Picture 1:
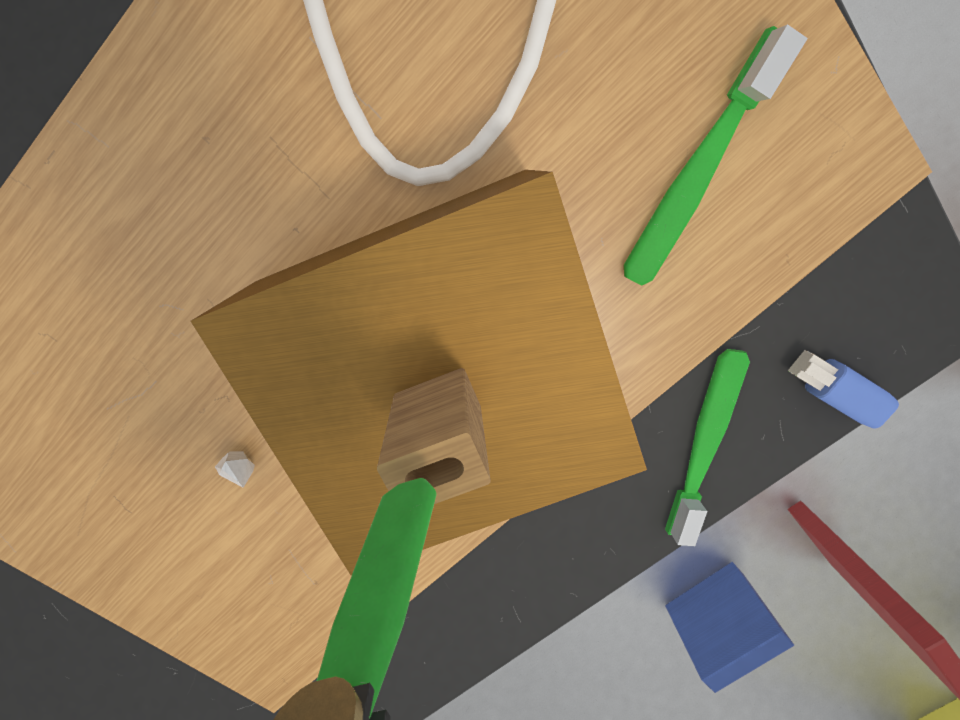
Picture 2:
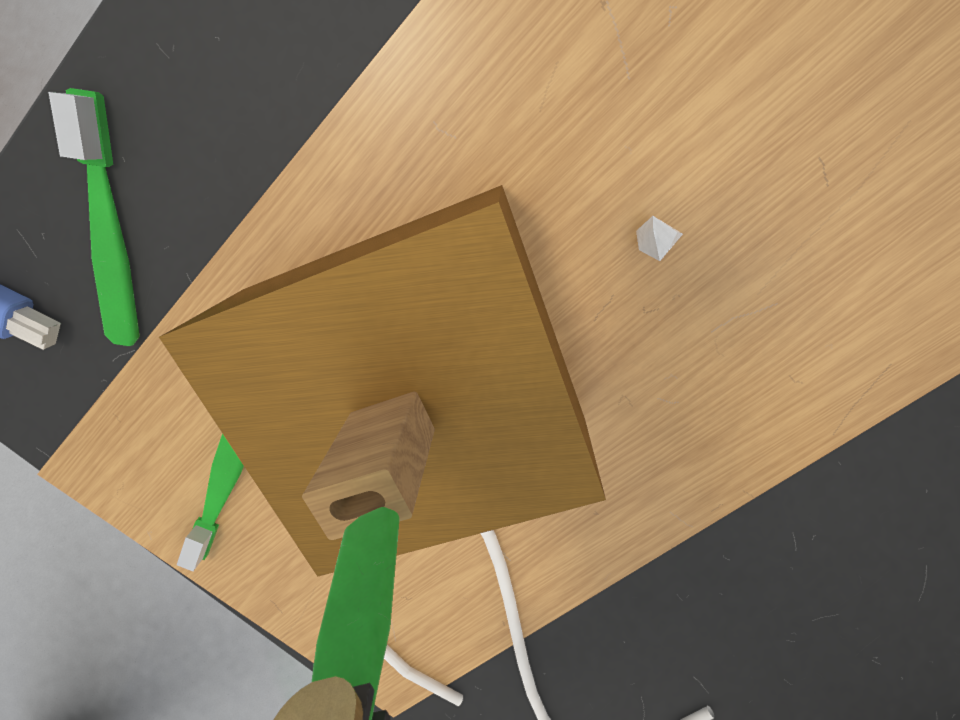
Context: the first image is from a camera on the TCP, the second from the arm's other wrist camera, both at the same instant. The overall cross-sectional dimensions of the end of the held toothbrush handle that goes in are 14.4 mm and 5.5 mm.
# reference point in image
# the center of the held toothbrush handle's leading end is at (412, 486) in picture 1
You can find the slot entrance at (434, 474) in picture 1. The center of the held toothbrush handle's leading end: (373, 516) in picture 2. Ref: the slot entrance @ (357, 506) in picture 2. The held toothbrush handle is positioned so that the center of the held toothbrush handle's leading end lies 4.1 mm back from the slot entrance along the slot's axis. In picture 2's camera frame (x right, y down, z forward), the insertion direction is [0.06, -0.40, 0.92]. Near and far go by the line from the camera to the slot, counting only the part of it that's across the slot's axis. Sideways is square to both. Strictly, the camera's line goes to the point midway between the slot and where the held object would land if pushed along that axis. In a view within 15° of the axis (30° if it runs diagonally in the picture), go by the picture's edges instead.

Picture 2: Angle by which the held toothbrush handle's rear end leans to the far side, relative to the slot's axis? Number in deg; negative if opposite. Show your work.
Leading end at (373, 516)
30 mm back along its center line: (358, 604)
If it were straight, that would be at (336, 617)
The difference has a component of 16.9 px to the near side
At about 3.55 px/mm, that's 16.9 / 3.55 = 4.8 mm
Its rear end leans asin(4.8 / 30) = 9° that way, so its leading end points to the far side
So: -9
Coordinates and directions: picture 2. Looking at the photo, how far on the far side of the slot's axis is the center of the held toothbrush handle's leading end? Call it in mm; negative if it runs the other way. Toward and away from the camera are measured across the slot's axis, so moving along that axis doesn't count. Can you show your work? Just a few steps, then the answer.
Picture 2: leading end at (373, 516), slot at (357, 506)
Picture 1: leading end at (412, 486), slot at (434, 474)
Let g be the gap along the axis, d the offset away from picture 2's camera, and s the offset to the right in picture 2
s ≈ 4.9 mm
In picture 2 it looks 1.0 mm out along the axis: 0.67 g + 0.74 d - 0.02 s = 1.0
In picture 1 it looks 2.8 mm out along the axis: 0.55 g - 0.79 d - 0.26 s = 2.8
Solving: g = 4.1 mm, d = -2.3 mm
So: -2.3
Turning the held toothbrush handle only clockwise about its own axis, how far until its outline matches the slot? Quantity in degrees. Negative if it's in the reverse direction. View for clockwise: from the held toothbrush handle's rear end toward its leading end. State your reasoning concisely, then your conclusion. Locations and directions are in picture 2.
Across its leading end, its midline runs from (358, 523) to (388, 510)
Matched to the slot, that would run from (357, 522) to (388, 510)
So it's rolled about 2° counterclockwise
So: 2
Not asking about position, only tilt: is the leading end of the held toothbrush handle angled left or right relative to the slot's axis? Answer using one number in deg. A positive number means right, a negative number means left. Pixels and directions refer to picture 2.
-6
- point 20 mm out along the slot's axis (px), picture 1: (431, 526)
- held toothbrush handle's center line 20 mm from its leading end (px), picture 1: (391, 549)
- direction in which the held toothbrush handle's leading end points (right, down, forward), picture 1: [0.10, -0.45, 0.89]
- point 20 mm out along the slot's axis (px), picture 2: (332, 564)
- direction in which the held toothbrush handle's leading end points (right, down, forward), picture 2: [-0.10, -0.29, 0.95]
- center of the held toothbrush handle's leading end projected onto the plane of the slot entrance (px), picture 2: (377, 506)
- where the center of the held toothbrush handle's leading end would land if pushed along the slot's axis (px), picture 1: (413, 476)
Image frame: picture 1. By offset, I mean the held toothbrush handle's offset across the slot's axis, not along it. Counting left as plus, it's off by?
5.3 mm
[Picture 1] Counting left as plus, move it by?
-5.3 mm
